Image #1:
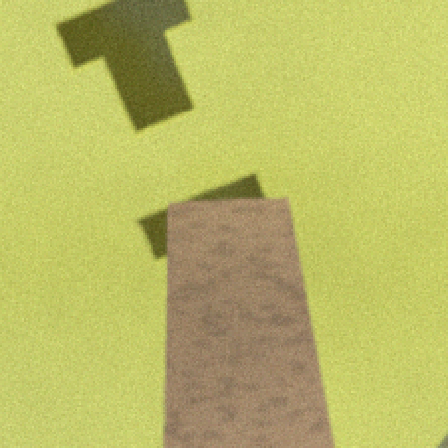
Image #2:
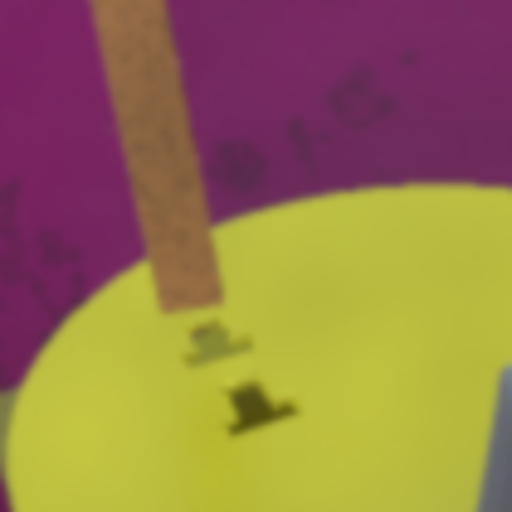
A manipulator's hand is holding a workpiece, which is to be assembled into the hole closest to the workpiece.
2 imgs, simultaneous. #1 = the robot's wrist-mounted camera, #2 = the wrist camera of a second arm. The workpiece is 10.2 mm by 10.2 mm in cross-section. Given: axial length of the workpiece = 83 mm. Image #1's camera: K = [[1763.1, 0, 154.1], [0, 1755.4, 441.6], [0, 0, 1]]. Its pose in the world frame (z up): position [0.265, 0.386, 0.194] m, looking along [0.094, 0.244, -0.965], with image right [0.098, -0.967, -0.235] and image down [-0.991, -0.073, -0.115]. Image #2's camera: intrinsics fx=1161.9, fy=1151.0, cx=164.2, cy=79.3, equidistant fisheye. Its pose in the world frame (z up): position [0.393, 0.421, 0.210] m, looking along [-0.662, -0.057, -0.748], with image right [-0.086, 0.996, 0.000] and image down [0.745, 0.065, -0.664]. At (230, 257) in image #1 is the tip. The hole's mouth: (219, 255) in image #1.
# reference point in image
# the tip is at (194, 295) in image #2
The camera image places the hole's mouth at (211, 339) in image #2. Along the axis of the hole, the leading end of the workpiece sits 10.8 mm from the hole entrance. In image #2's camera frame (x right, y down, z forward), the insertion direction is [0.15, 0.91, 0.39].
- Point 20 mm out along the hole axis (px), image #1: (210, 307)
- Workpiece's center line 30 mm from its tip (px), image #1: (240, 397)
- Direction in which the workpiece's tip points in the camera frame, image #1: [0.01, -0.43, 0.90]
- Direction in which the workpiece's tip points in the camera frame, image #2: [0.19, 0.94, 0.27]
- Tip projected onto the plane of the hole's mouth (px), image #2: (203, 347)
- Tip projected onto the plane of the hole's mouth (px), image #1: (233, 232)

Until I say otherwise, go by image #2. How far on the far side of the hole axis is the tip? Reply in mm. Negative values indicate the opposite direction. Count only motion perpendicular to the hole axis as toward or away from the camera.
-2.0

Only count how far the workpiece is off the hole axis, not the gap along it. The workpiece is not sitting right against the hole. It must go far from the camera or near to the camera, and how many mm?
Far from the camera, by 2.0 mm.

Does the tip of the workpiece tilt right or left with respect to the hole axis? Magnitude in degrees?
Right, 2 degrees

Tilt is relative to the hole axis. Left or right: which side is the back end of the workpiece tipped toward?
Left

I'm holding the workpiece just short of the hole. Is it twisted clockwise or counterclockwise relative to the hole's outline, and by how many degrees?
Clockwise, 20 degrees.

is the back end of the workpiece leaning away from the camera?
yes

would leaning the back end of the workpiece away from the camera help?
no
